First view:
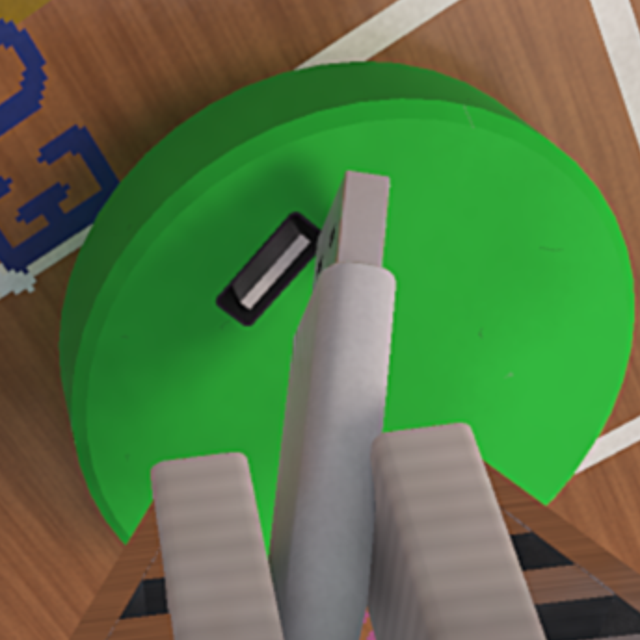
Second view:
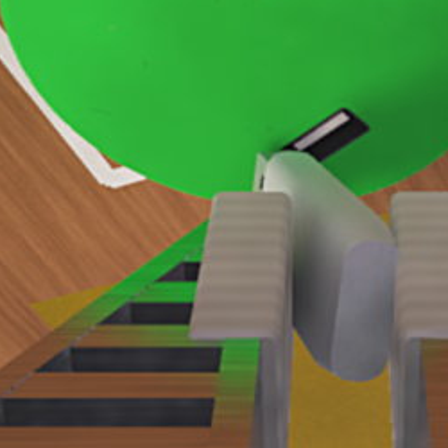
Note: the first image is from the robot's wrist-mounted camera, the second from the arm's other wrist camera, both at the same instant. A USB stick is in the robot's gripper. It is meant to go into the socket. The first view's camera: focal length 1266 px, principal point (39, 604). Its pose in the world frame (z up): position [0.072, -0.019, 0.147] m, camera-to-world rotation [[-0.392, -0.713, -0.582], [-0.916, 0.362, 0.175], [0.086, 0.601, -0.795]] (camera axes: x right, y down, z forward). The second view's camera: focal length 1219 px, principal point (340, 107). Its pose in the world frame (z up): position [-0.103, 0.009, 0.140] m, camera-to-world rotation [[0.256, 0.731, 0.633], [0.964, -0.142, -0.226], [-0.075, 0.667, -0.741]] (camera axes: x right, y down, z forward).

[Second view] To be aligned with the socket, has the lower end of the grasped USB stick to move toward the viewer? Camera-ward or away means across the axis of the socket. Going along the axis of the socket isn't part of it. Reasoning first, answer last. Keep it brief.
The second view: leading end at (267, 193), socket at (324, 139)
The first view: leading end at (352, 208), socket at (270, 270)
Let g be the gap along the axis, d the offset away from the second view's camera, and s the offset to the right in the second view
s ≈ -6.9 mm
In the second view it looks 8.5 mm out along the axis: 0.69 g + 0.72 d + 0.02 s = 8.5
In the first view it looks -0.8 mm out along the axis: 0.45 g - 0.75 d - 0.49 s = -0.8
Solving: g = 4.1 mm, d = 8.0 mm
Answer: yes
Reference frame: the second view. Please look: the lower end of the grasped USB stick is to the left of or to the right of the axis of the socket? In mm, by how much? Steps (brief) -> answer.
Leading end at (267, 193), socket at (324, 139)
Gap along the axis ≈ 4.2 mm
Pushed straight in, it lands at (271, 172)
Its miss has a component of 48.5 px to the left
Scale that way ≈ 7.06 px/mm
Offset = 48.5 / 7.06 = 6.9 mm
Answer: left, 6.9 mm
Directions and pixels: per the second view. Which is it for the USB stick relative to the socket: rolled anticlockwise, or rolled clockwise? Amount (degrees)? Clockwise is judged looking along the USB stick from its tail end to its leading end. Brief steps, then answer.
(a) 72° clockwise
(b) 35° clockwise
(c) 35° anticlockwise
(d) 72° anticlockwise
Across its leading end, its midline runs from (262, 234) to (273, 151)
Matched to the socket, that would run from (239, 225) to (295, 161)
So it's rolled about 35° anticlockwise
Answer: c
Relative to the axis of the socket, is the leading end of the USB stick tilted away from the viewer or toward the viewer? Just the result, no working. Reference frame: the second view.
away
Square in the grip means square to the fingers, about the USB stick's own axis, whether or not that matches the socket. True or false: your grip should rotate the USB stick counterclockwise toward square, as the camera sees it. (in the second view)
True
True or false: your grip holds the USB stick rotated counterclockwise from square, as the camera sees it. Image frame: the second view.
False
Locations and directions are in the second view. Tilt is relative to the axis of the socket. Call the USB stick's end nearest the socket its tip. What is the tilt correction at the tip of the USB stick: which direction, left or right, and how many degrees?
Right, 14°
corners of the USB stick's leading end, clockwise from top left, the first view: (346, 168), (391, 175), (358, 245), (317, 239)
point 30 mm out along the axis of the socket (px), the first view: (347, 399)
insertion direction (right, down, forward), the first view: [-0.09, -0.60, 0.79]
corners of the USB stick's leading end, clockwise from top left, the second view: (257, 150), (288, 153), (277, 235), (246, 233)
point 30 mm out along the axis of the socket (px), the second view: (304, 309)
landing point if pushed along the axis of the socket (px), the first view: (341, 195)
